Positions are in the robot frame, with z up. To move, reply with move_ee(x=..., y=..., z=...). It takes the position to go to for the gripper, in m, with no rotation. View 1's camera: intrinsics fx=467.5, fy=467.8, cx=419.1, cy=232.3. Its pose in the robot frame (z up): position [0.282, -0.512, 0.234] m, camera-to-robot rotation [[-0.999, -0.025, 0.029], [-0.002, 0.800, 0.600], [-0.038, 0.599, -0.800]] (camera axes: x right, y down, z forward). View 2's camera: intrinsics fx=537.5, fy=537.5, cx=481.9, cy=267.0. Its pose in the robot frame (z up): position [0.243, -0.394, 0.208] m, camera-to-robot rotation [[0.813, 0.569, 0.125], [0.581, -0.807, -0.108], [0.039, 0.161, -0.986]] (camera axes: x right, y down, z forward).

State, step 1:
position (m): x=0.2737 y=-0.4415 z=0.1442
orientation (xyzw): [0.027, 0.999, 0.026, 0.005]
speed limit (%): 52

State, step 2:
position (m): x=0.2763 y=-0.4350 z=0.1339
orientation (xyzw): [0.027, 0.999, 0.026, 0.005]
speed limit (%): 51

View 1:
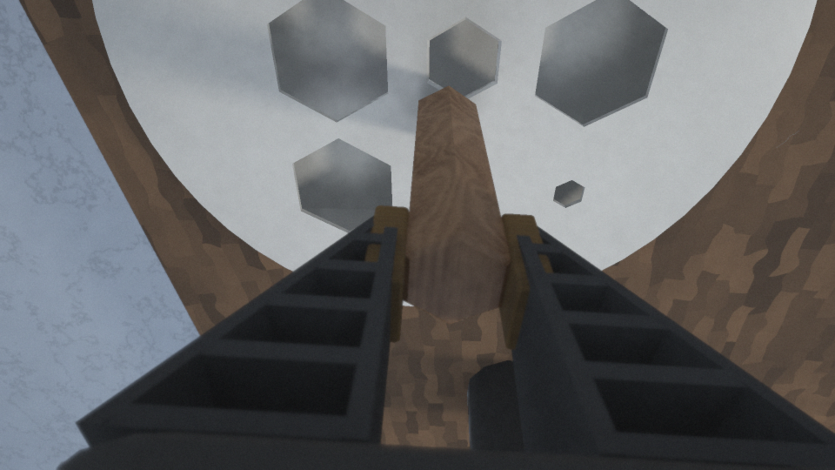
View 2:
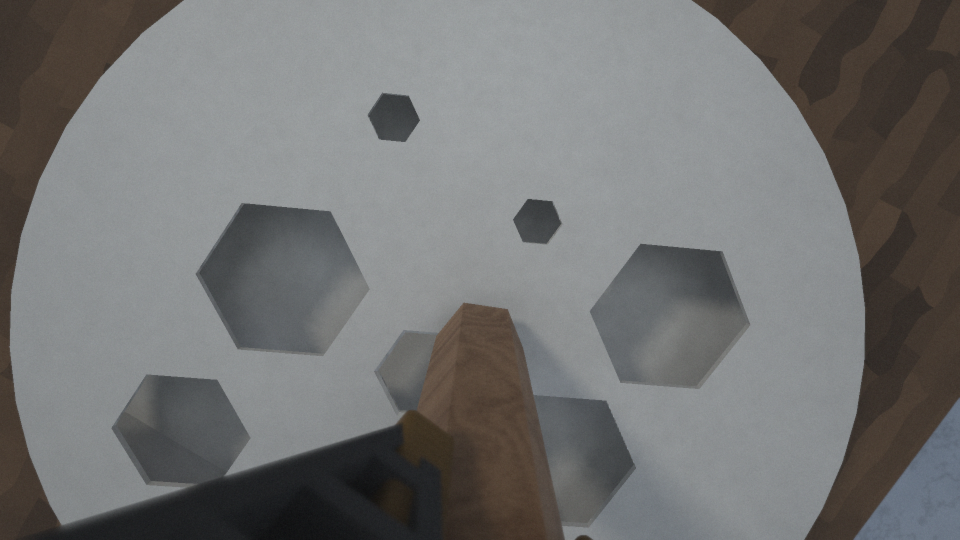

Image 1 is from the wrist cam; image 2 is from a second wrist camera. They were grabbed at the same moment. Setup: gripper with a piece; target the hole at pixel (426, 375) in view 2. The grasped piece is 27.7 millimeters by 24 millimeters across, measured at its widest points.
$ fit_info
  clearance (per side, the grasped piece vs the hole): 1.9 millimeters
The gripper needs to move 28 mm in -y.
move_ee(x=0.2763, y=-0.4630, z=0.1339)

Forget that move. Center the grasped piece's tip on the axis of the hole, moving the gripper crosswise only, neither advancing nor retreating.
move_ee(x=0.2699, y=-0.4563, z=0.1339)

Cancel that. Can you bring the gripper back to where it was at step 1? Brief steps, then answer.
Now at x=0.2763 y=-0.4350 z=0.1339
Move by x=-0.0026 y=-0.0065 z=0.0103
x: 0.2763 - 0.0026 = 0.2737
y: -0.4350 - 0.0065 = -0.4415
z: 0.1339 + 0.0103 = 0.1442
=> move_ee(x=0.2737, y=-0.4415, z=0.1442)
